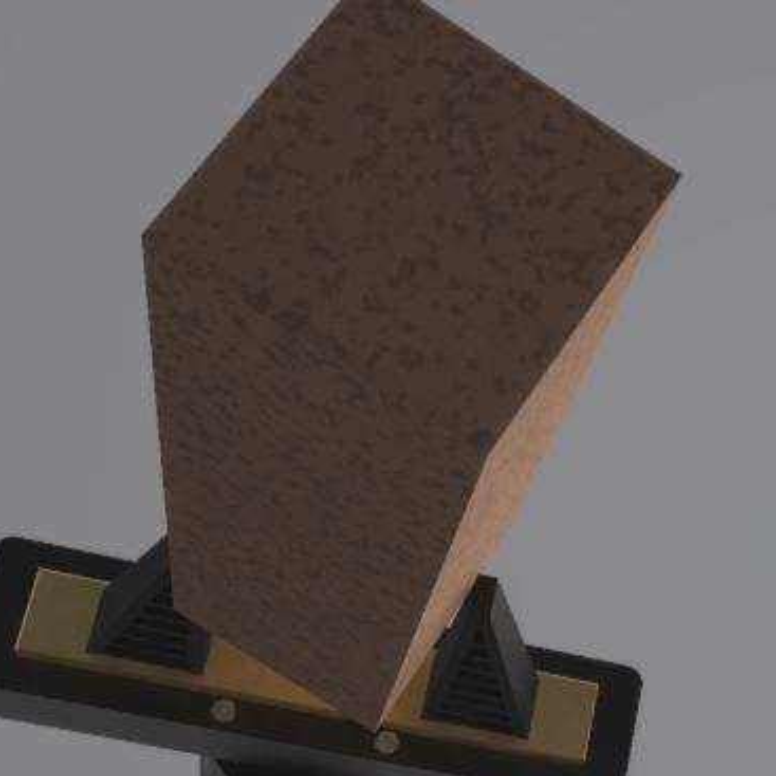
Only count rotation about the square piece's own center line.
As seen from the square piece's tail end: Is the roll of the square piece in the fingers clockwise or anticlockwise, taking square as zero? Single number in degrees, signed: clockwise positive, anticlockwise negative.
-21

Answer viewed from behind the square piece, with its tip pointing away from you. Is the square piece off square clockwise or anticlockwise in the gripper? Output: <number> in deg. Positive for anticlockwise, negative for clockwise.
21

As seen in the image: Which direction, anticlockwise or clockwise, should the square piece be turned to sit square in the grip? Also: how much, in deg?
21° anticlockwise
